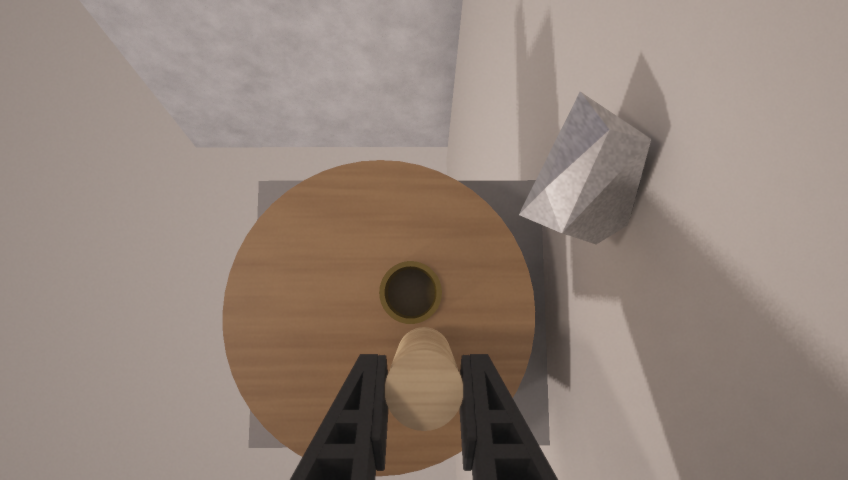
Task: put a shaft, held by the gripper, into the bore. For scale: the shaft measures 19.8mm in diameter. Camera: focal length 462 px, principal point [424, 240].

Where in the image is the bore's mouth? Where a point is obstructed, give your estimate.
[410, 292]
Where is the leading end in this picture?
[423, 354]
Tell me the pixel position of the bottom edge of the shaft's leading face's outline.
[423, 381]
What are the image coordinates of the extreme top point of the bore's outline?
[410, 266]
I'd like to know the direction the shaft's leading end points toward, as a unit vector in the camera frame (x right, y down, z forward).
[0.00, 0.08, 1.00]
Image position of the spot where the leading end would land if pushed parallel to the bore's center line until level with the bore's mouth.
[423, 351]
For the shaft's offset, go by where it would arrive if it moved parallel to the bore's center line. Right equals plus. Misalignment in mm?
5.2 mm
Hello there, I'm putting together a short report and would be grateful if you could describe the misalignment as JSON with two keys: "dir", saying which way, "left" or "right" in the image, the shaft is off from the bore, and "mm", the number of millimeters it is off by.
{"dir": "right", "mm": 5.2}
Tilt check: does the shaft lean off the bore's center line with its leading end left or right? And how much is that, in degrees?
1° right
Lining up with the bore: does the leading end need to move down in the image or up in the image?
Up
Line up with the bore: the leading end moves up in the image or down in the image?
Up
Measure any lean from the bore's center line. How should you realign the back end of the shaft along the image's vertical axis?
Tilt it up
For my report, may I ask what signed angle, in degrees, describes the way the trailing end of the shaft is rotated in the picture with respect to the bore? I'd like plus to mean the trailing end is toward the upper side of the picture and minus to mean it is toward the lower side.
-2°
